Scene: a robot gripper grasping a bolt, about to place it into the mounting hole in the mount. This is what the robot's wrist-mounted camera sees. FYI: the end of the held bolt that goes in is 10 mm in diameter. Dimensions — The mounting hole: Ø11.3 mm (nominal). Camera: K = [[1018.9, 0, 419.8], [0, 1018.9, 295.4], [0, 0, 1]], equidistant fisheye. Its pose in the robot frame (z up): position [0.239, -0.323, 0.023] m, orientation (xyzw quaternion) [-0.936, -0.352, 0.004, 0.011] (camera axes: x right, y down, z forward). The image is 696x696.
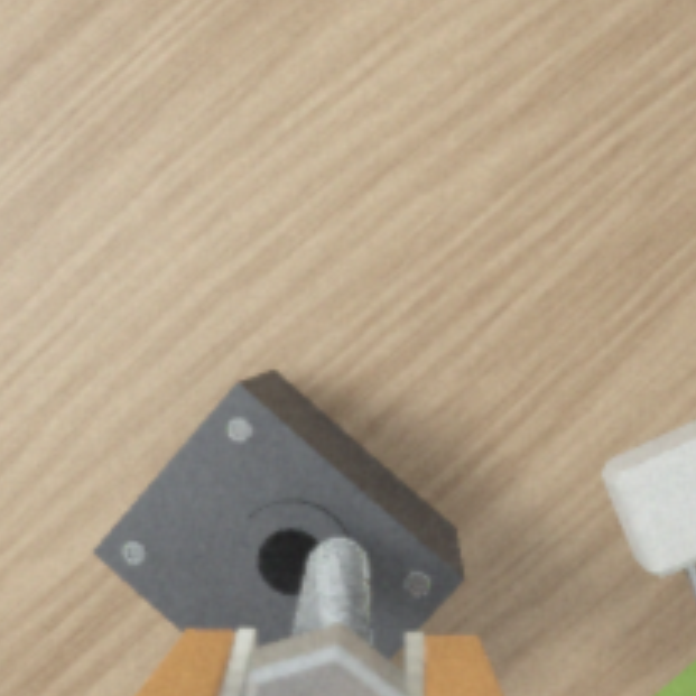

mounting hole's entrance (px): [291, 562]
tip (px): [339, 567]
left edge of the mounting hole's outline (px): [257, 561]
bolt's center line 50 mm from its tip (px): [327, 676]
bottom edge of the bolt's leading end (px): [339, 596]
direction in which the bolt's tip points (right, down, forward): [-0.05, 0.02, 1.00]
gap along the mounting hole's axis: 2.0 mm
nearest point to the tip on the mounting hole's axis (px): [290, 565]
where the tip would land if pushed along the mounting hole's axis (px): [340, 564]
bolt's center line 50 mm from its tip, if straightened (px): [303, 673]
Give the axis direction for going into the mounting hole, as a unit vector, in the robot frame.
[0.00, 0.00, -1.00]
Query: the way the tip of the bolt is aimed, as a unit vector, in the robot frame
[-0.04, -0.03, -1.00]
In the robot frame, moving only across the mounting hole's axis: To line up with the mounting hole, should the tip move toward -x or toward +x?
-x
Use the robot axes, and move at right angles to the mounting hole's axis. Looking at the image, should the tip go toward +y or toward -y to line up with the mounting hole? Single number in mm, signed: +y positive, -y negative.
-5.0
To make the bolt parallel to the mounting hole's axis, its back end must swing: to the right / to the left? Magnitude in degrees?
left, 3 deg
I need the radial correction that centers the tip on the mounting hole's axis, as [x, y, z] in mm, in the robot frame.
[-5.9, -5.0, 0.0]
